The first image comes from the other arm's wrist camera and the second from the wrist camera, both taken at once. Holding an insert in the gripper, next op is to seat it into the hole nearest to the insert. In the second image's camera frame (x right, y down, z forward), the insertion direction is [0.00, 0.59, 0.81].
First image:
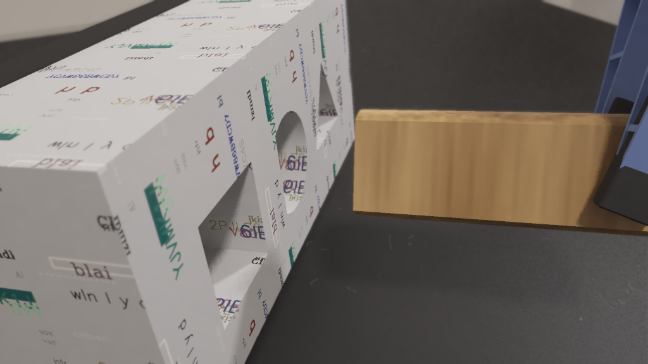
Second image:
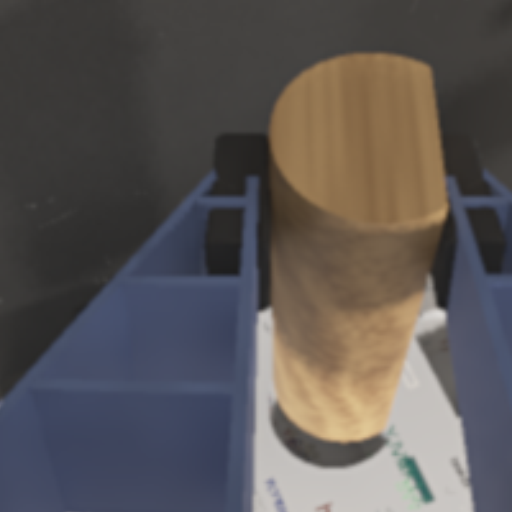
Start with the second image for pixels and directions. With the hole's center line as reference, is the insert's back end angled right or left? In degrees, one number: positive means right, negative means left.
0
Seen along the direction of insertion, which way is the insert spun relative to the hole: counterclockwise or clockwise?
It's spun clockwise.
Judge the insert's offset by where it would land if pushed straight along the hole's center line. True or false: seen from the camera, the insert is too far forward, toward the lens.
True
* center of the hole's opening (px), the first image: (291, 162)
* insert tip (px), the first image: (361, 162)
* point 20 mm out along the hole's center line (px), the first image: (352, 165)
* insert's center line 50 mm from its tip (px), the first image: (535, 170)
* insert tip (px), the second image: (343, 375)
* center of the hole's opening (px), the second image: (333, 407)
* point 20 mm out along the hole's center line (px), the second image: (337, 376)
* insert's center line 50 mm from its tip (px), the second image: (359, 267)
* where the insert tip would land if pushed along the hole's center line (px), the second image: (337, 411)
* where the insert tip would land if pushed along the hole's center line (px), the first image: (290, 159)
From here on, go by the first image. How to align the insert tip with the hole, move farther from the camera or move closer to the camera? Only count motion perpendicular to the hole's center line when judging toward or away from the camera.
farther
